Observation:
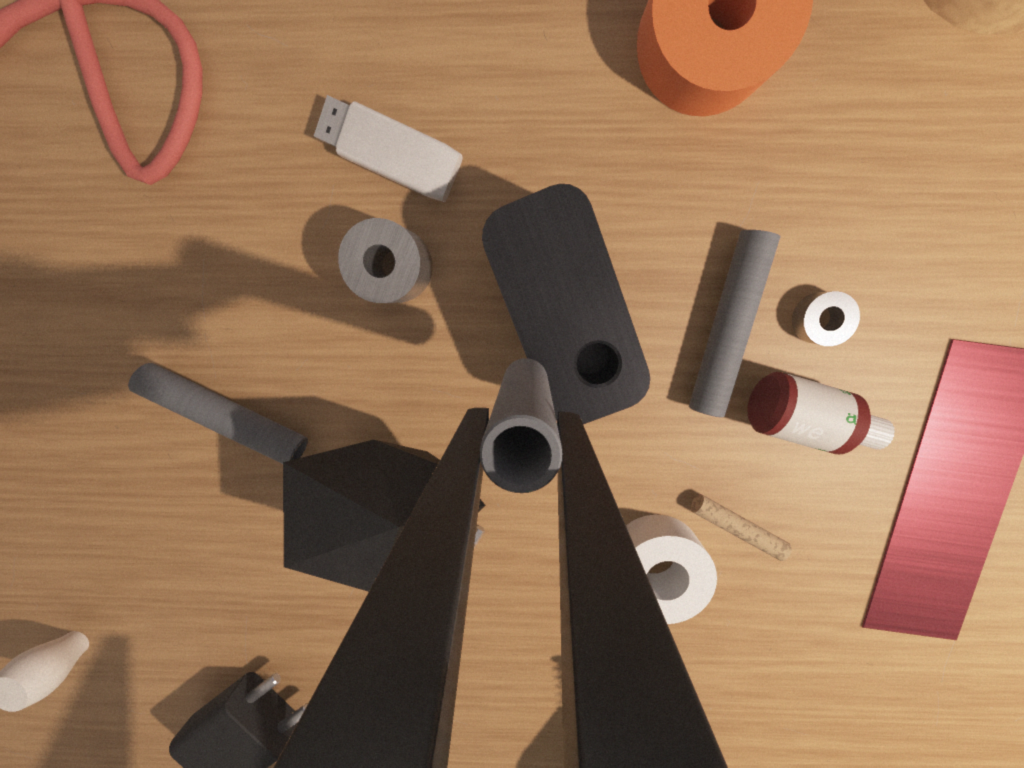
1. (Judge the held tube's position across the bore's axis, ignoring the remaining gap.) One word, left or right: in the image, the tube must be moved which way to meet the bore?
right

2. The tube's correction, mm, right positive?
22.4 mm

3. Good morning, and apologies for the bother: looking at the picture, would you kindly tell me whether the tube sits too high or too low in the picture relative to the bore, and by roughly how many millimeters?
Too low, by 3.4 mm

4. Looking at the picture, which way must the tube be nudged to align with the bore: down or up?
Up
